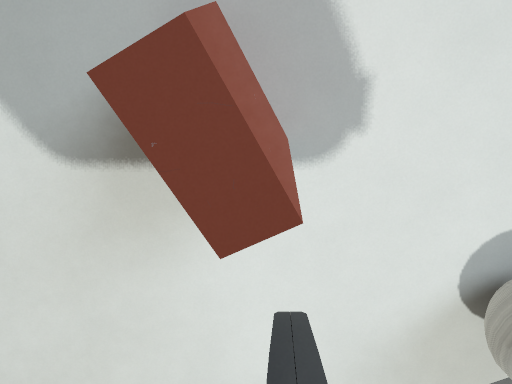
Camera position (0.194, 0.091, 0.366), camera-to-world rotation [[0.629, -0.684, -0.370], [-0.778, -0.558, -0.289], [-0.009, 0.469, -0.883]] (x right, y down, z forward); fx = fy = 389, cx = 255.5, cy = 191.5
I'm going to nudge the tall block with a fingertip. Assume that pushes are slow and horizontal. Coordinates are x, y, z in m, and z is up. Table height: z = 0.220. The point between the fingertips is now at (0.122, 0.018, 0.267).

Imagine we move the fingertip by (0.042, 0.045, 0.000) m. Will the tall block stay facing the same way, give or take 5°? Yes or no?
No

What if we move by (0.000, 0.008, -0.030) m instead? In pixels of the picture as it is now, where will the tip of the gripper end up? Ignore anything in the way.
(269, 253)

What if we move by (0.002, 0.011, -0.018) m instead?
(266, 267)

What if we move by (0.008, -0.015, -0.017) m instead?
(329, 292)

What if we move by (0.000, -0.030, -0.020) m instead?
(340, 315)
